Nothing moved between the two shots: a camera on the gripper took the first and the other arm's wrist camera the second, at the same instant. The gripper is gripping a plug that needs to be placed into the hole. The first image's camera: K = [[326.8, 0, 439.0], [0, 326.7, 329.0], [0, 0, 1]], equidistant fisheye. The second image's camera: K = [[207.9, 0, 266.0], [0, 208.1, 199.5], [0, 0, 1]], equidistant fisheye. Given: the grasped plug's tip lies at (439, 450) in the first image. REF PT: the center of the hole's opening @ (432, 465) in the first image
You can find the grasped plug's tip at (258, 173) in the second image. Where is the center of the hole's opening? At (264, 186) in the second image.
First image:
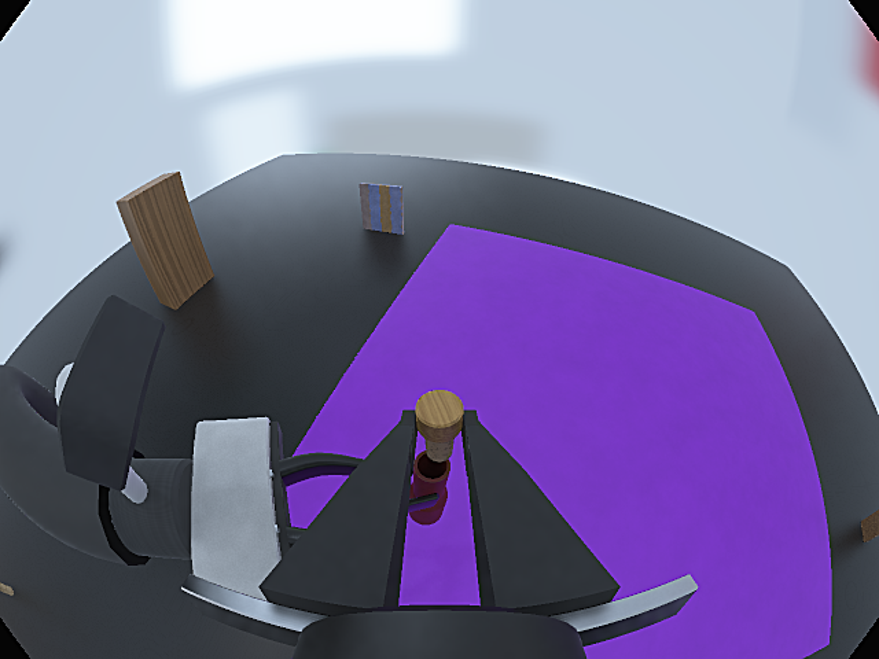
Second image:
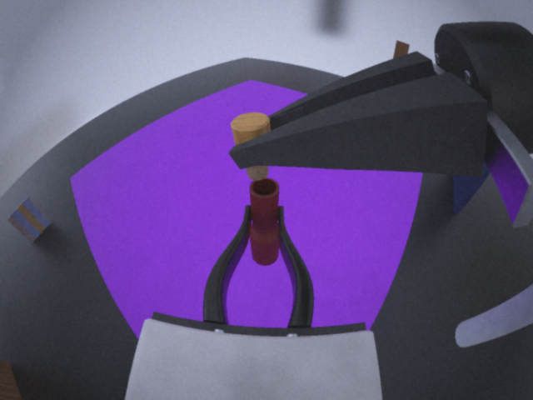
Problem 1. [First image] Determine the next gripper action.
Tilt the plug's tail end 5° right and 3° to the near side, pivoting on its leading end. Move the plug 2.6 mm left and 6.3 mm to the near side. Then push it straight in.
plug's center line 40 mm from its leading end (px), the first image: (439, 406)
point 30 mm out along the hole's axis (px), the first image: (435, 441)
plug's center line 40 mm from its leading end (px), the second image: (249, 120)
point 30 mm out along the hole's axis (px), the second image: (264, 149)
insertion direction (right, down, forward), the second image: [0.00, 0.69, 0.73]
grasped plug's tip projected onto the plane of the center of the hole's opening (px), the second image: (258, 181)
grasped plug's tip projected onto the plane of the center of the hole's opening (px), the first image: (438, 456)

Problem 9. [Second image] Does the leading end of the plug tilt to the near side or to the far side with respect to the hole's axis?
far side

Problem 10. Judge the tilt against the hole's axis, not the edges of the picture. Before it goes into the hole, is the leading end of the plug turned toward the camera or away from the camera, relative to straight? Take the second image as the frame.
away
